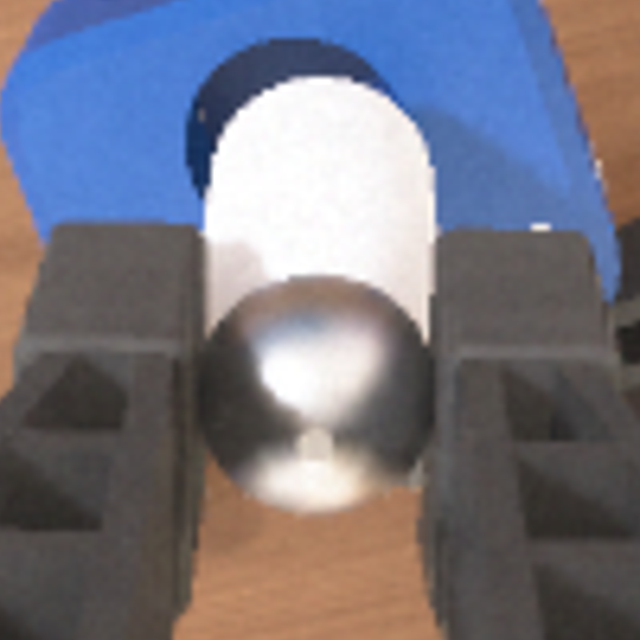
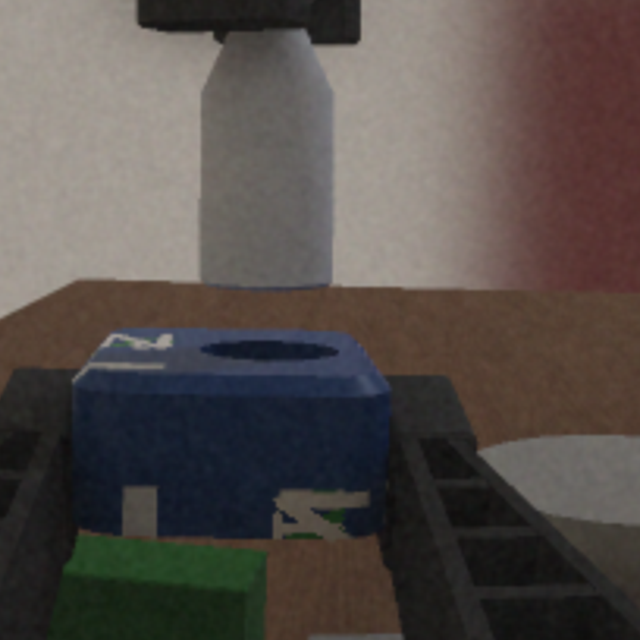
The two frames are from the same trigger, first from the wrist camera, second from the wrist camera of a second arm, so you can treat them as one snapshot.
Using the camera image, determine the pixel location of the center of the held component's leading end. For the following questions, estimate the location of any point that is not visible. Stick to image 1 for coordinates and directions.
(321, 180)

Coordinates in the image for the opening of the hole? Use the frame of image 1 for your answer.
(296, 145)

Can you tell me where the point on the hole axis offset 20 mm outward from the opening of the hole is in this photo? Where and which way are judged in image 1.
(282, 247)

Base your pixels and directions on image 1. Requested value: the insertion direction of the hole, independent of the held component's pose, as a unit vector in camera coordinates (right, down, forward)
[0.07, -0.26, 0.96]

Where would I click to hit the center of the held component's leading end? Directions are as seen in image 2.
(266, 283)

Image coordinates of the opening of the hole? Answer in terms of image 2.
(269, 350)

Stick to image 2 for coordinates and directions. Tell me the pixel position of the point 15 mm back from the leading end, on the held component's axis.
(267, 144)

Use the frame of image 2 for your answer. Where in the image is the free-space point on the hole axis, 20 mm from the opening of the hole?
(273, 168)

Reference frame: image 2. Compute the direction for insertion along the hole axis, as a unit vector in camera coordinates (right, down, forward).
[-0.01, 1.00, 0.06]

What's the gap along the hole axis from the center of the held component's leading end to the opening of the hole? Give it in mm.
8 mm

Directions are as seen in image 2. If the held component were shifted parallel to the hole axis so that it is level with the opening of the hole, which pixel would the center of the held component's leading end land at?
(264, 352)

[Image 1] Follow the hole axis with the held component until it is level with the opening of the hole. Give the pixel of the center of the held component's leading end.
(325, 144)

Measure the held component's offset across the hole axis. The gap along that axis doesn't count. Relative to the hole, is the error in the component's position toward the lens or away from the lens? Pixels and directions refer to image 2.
Toward the lens

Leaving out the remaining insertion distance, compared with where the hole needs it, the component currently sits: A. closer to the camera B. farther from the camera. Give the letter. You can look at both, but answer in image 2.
A

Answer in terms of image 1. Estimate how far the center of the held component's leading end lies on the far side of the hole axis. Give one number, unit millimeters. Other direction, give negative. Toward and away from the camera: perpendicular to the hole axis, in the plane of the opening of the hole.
0
